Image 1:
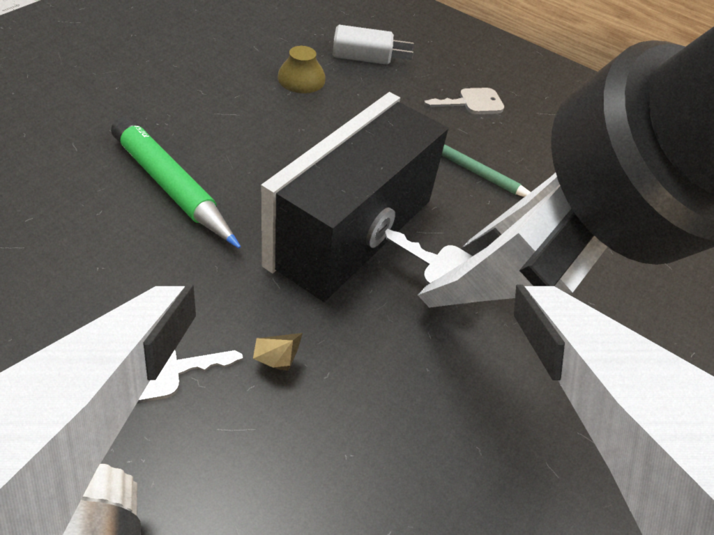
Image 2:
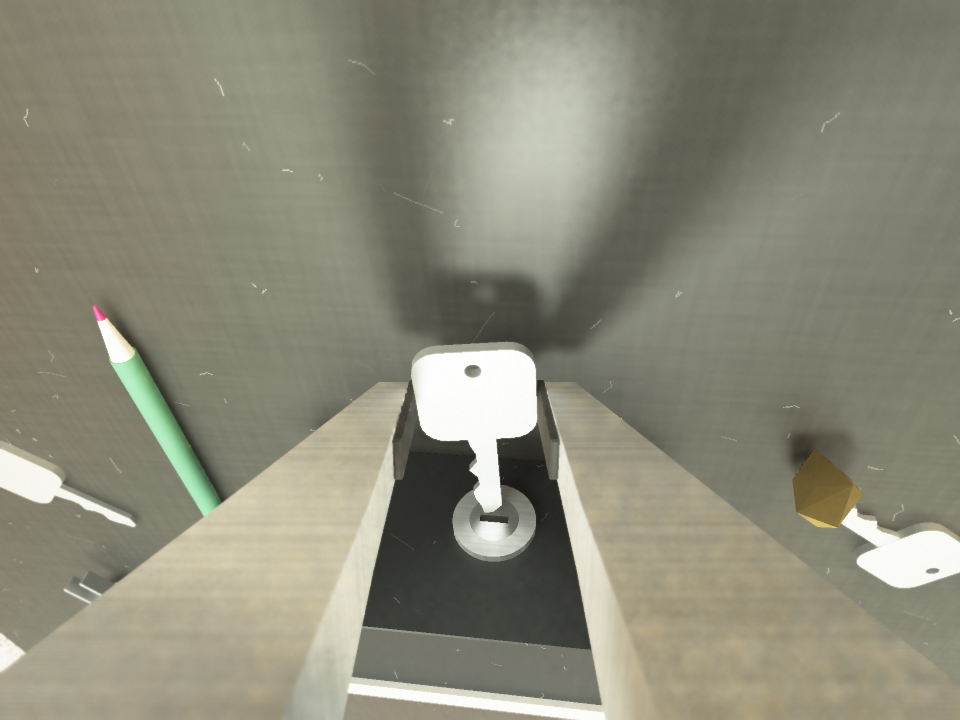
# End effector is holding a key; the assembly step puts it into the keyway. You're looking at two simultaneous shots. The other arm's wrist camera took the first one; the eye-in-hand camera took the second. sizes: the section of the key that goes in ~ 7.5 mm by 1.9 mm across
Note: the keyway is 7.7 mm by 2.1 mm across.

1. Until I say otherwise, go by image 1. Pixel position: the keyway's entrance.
(382, 228)
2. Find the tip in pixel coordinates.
(386, 231)
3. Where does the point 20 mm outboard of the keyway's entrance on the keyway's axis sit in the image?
(414, 247)
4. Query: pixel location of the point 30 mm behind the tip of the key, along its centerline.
(434, 260)
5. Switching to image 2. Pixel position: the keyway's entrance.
(494, 518)
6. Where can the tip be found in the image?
(488, 509)
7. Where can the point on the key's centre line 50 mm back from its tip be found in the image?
(473, 373)
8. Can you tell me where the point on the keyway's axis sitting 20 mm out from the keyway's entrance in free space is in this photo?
(491, 474)
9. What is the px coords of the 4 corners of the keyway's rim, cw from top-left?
(480, 514), (508, 516), (507, 523), (479, 521)
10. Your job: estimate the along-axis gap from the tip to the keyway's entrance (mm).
1.4 mm
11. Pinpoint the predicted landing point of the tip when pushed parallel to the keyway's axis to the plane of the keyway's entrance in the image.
(488, 512)
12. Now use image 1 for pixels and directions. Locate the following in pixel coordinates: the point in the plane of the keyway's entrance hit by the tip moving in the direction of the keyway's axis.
(384, 229)
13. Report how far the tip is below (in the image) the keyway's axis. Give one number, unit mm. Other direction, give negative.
0.0
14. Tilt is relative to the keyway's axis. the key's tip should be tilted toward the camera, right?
no
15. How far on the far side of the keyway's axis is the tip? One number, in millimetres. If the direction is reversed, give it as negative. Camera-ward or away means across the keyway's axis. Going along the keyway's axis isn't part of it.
+2.6
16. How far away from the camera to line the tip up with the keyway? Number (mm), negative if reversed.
-2.6
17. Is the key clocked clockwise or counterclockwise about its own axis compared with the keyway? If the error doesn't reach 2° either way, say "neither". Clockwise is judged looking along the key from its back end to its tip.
Counterclockwise
